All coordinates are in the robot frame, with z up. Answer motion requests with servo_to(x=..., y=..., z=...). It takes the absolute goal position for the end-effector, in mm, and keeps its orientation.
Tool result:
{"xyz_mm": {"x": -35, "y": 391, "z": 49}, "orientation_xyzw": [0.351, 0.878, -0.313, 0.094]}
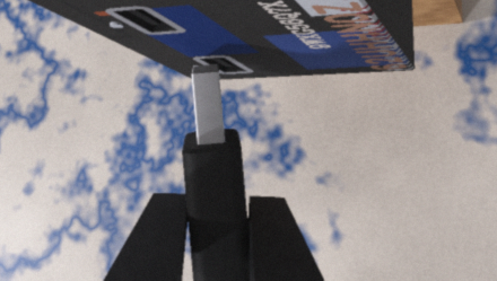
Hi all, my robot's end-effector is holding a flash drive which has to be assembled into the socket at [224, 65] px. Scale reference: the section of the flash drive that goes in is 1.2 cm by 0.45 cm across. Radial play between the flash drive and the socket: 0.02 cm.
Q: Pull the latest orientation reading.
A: [0.351, 0.878, -0.313, 0.094]
